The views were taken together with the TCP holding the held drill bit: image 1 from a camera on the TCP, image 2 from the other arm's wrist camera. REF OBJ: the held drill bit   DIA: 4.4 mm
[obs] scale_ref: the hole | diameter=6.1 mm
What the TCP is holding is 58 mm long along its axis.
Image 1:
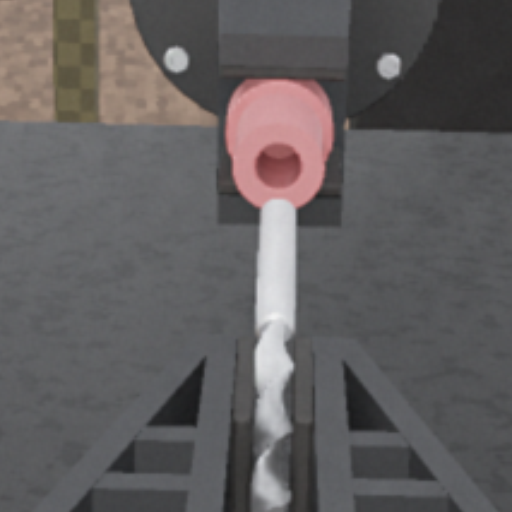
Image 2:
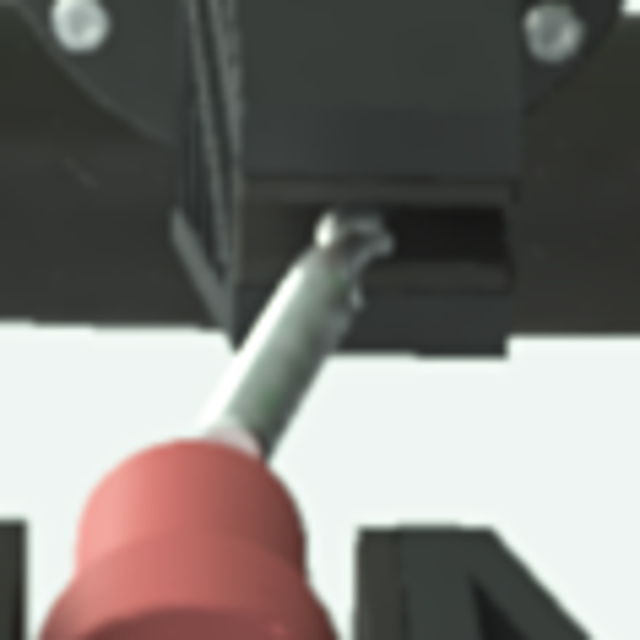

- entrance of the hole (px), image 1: x=278, y=167
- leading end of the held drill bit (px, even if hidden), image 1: x=278, y=212
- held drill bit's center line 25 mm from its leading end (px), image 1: x=275, y=326
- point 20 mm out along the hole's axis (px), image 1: x=277, y=215
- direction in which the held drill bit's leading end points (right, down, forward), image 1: [0.00, -0.59, 0.81]
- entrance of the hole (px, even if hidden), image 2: x=191, y=548
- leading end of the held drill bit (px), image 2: x=227, y=456
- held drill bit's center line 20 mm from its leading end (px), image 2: x=299, y=335
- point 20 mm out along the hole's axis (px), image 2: x=194, y=408
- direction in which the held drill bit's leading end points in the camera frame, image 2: [-0.21, 0.40, -0.89]
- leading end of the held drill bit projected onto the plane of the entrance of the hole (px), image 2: x=227, y=552
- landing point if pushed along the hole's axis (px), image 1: x=279, y=181
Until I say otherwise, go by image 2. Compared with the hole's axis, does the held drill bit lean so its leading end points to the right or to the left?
left
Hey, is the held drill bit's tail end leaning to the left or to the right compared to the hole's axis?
right
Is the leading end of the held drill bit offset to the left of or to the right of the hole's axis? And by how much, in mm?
2 mm right
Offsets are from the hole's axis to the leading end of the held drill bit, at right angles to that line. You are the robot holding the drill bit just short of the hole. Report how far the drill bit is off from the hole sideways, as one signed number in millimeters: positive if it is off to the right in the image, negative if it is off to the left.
+2 mm
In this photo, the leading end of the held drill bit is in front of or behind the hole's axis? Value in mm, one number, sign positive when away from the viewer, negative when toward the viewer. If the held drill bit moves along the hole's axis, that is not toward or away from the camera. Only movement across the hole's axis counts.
0
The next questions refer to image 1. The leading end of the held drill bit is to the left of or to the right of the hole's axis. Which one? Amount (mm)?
0 mm
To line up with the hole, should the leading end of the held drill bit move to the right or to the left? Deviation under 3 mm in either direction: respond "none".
none
